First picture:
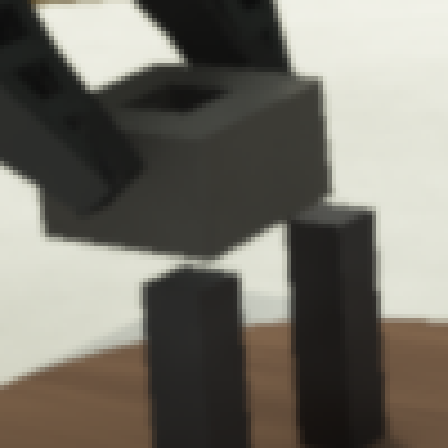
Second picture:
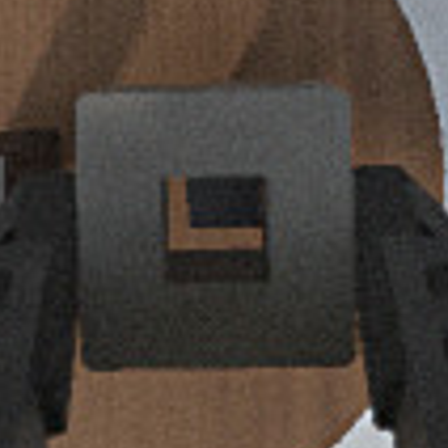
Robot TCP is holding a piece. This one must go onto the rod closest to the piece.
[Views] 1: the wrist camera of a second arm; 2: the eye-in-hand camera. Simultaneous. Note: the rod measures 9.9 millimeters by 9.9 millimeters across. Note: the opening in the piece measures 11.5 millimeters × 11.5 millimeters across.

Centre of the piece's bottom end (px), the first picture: (189, 215)
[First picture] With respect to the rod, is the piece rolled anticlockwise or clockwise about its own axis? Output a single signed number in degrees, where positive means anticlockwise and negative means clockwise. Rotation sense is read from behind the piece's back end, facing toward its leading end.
0
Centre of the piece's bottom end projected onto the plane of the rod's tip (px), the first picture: (194, 276)
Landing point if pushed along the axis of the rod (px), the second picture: (218, 190)
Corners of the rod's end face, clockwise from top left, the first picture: (140, 283), (183, 264), (240, 272), (197, 292)
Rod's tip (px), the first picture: (190, 278)
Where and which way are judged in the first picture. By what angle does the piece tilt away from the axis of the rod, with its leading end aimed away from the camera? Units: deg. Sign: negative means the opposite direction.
3
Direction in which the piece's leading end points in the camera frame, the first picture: [0.09, 0.96, 0.26]
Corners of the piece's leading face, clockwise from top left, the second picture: (93, 85), (330, 80), (336, 319), (98, 324)
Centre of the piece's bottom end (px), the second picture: (214, 202)
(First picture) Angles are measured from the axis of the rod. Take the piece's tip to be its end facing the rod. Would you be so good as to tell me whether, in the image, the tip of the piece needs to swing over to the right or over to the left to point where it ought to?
It needs to swing 2° over to the left.
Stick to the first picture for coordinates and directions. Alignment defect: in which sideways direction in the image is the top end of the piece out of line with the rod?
Left
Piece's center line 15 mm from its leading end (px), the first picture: (178, 112)
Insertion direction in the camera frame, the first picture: [0.05, 0.98, 0.21]
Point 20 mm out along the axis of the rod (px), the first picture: (180, 138)
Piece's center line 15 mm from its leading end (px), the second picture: (215, 226)
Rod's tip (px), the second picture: (223, 190)
